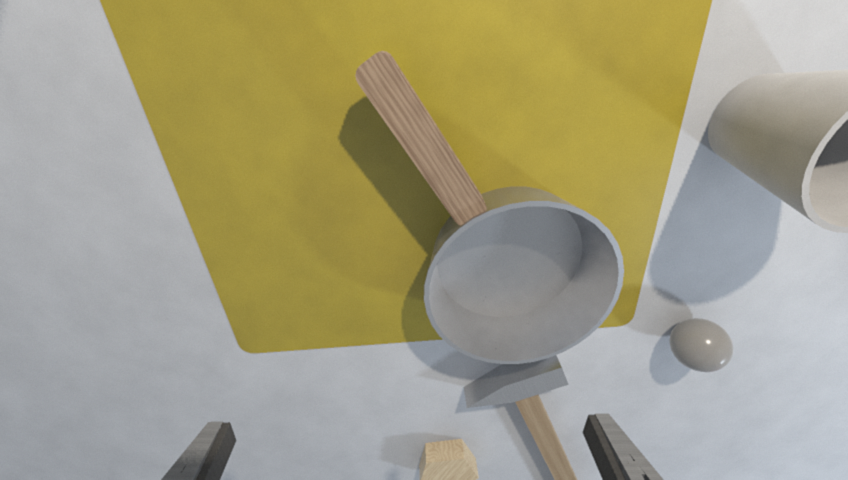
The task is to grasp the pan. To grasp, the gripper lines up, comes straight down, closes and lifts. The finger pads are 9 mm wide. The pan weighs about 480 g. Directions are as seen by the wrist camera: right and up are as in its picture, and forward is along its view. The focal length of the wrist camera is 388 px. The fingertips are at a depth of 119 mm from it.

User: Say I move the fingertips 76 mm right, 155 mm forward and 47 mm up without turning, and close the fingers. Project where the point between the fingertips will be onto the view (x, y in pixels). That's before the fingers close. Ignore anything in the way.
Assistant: [525, 253]

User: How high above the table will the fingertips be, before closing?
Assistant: 33 mm

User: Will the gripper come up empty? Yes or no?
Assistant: Yes

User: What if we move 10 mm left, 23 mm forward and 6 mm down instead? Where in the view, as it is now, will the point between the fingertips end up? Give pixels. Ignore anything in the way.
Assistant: [387, 414]

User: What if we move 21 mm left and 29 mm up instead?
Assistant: [343, 331]

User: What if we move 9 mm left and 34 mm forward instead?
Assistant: [391, 385]
